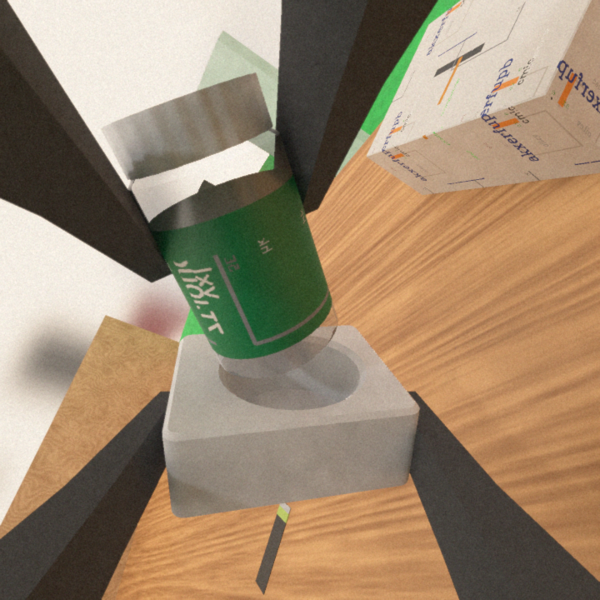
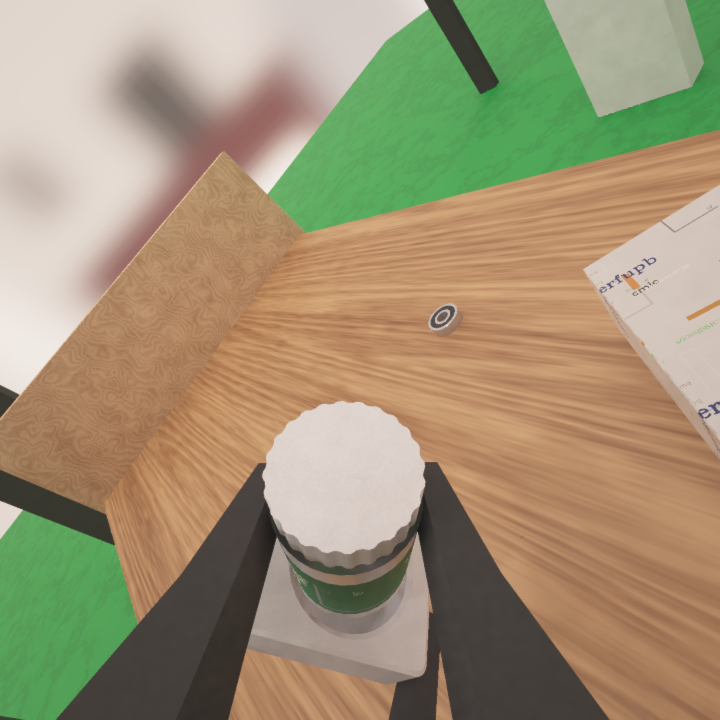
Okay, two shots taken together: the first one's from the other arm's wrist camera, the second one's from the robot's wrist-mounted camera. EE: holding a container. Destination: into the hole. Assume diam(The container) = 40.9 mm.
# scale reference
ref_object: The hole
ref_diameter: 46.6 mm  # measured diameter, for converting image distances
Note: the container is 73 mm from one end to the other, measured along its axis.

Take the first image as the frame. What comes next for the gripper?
Tilt the container's tail end 19° right and 9° away from the camera, pivoting on its leading end. Move the container 5 mm right and 2 mm away from the camera. Then guide it straight in.
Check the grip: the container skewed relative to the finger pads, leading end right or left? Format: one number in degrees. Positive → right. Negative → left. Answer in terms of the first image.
0
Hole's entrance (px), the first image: x=292, y=365
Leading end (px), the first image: x=279, y=338
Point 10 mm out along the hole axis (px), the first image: x=293, y=339
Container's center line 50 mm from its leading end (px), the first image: x=218, y=193
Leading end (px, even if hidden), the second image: x=350, y=555
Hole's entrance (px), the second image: x=353, y=564
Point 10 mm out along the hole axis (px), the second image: x=362, y=556
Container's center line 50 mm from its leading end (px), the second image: x=346, y=504
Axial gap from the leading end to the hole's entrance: 12 mm
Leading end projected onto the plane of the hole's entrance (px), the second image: x=340, y=564
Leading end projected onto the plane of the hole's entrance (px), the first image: x=279, y=368
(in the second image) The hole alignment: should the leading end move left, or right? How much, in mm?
Right, 5 mm
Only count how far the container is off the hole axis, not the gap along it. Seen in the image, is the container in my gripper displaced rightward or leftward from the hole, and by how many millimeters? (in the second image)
Leftward, 5 mm
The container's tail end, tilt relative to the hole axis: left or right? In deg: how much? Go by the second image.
Left, 21°
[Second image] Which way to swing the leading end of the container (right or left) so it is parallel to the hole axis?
Left
